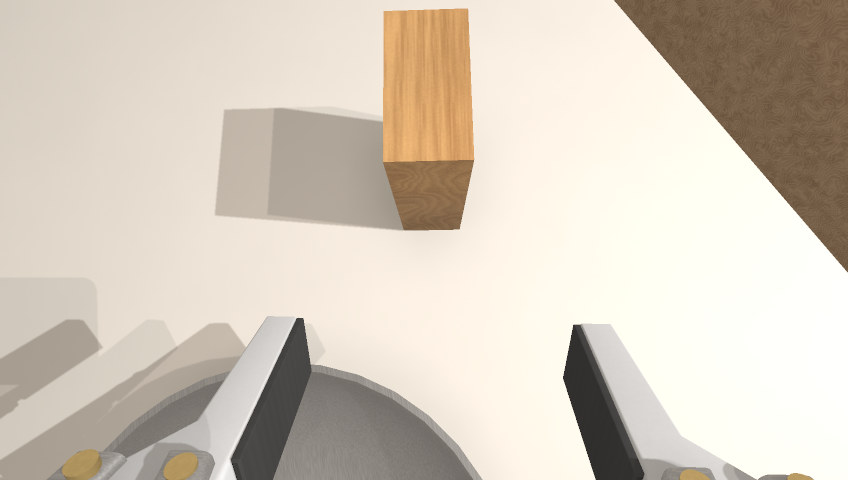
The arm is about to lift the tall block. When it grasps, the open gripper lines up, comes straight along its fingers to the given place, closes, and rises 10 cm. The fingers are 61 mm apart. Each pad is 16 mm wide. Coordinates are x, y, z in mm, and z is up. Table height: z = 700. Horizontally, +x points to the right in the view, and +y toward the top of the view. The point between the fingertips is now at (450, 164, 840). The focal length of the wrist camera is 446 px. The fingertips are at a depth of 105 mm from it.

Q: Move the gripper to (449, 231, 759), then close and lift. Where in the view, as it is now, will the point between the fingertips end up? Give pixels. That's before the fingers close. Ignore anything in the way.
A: (434, 187)

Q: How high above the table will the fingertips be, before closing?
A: 59 mm

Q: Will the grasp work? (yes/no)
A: yes

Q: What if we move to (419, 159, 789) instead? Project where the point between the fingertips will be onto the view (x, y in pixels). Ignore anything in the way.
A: (347, 359)

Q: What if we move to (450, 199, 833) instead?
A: (435, 212)

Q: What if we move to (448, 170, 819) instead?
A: (429, 324)

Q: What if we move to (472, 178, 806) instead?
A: (508, 297)
